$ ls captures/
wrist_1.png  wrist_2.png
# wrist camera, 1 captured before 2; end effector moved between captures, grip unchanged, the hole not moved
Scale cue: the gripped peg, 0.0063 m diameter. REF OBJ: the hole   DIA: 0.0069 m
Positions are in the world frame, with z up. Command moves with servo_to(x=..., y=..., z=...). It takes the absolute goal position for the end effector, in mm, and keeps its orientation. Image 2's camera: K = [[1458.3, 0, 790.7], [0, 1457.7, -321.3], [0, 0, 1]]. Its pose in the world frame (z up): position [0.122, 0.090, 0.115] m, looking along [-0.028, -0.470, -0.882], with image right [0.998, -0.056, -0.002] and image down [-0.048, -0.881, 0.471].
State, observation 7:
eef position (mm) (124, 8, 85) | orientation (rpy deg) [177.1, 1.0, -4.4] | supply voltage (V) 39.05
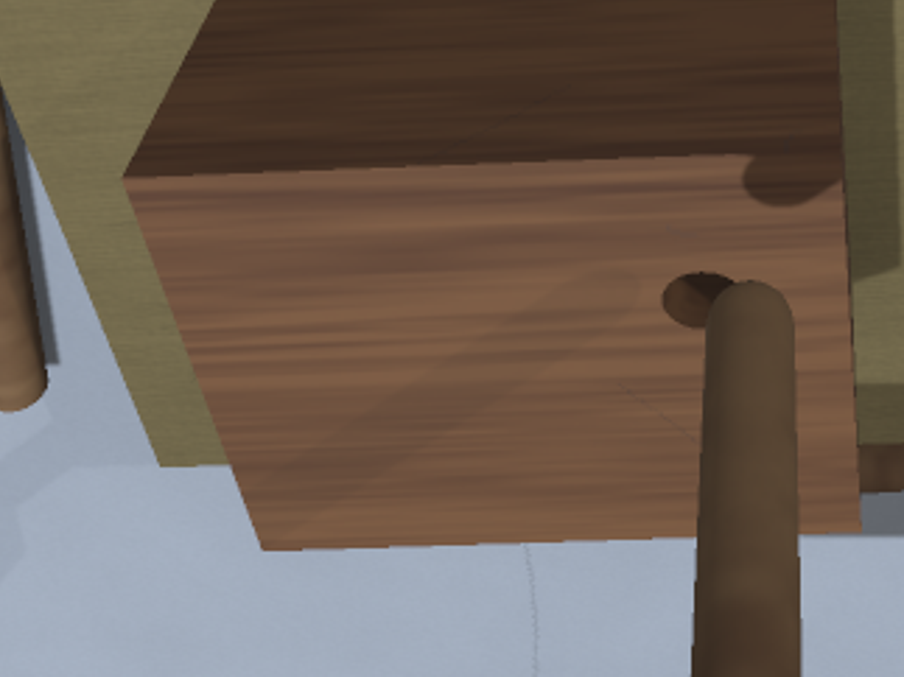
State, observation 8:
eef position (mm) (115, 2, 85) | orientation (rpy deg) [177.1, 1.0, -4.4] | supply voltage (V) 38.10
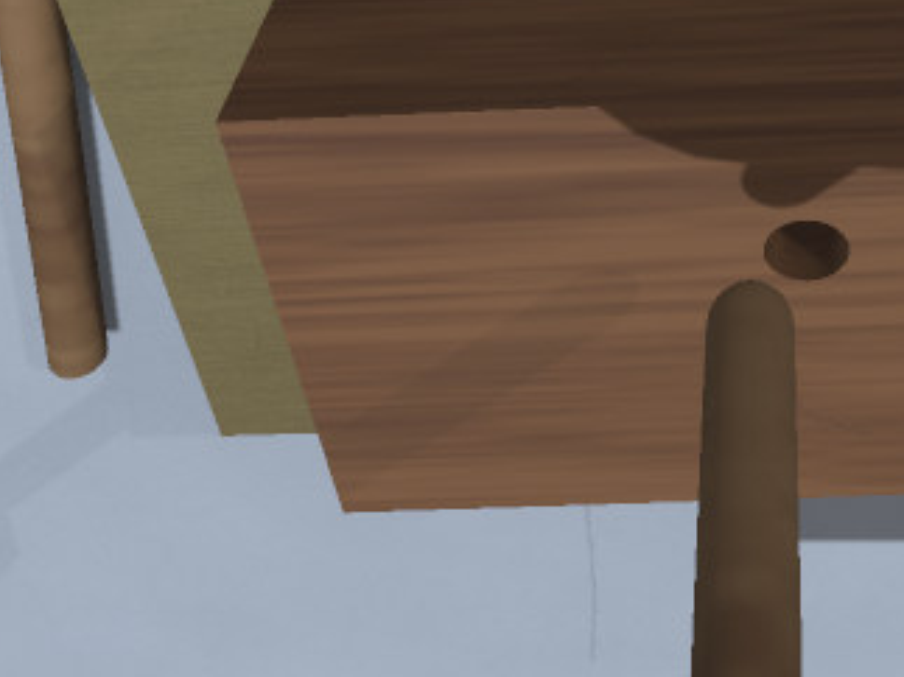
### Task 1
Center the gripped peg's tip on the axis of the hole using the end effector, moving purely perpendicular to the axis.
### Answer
servo_to(x=119, y=-4, z=85)
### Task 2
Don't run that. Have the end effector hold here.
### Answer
servo_to(x=115, y=2, z=85)
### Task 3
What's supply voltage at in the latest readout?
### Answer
38.10 V
